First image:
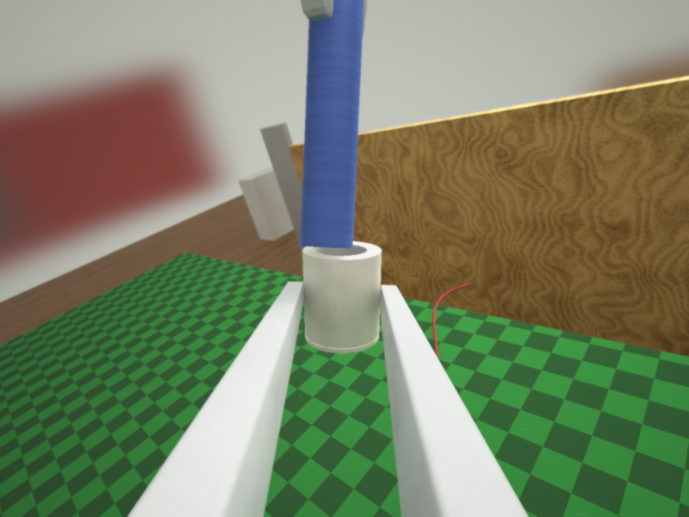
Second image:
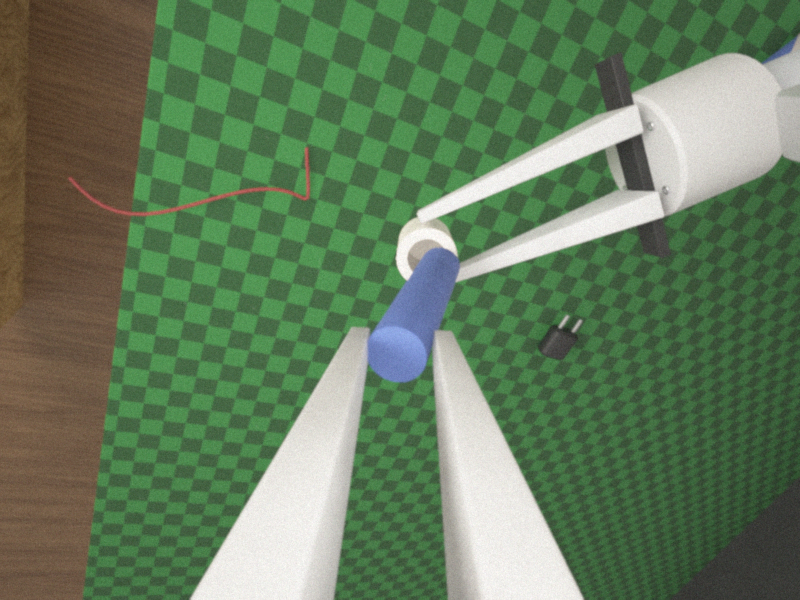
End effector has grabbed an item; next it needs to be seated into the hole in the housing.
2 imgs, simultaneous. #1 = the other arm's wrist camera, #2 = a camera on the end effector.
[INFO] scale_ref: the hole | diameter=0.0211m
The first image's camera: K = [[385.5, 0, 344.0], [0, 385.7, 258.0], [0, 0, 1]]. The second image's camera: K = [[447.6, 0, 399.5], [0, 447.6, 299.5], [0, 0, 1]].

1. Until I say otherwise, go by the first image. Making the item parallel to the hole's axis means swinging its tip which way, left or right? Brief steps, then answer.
Tip at [326, 247]
50 mm back along its center line: [331, 119]
If it were straight, that would be at [325, 113]
The difference has a component of 6.5 px right
At about 2.64 px/mm, that's 6.5 / 2.64 = 2.5 mm
Its rear end leans asin(2.5 / 50) = 3° that way, so its tip points left
So: Right
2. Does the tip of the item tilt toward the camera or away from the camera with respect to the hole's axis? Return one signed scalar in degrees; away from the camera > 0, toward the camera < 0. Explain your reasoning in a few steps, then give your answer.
If it were straight, the item would be seen about 77° from end-on
It's seen about 89° from end-on
Its rear end leans 89 - 77 = 12° away from the camera, so its tip points toward the camera
So: -12
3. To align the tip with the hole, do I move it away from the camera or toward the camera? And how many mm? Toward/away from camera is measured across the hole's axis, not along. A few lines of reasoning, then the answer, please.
The first image: tip at [326, 247], hole at [342, 249]
The second image: tip at [440, 266], hole at [426, 258]
Let g be the gap along the axis, d the offset away from the first image's camera, and s the offset to the right in the first image
s ≈ -6.2 mm
In the first image it looks 1.1 mm out along the axis: 0.97 g + 0.24 d = 1.1
In the second image it looks 6.4 mm across the axis (right is positive): -0.96 d - 0.29 s = 6.4
Solving: g = 2.3 mm, d = -4.8 mm
So: Away, 4.8 mm
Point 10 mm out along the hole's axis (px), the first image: [341, 225]
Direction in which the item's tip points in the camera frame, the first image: [-0.04, 1.00, 0.05]
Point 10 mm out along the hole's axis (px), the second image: [427, 263]
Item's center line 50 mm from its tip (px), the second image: [422, 301]
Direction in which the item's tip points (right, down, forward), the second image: [0.23, -0.37, 0.90]
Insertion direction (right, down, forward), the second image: [0.03, -0.34, 0.94]
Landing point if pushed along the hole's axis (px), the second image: [439, 265]
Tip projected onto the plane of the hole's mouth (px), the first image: [326, 252]
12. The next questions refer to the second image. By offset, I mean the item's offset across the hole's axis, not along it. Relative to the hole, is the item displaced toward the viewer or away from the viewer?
Away from the viewer
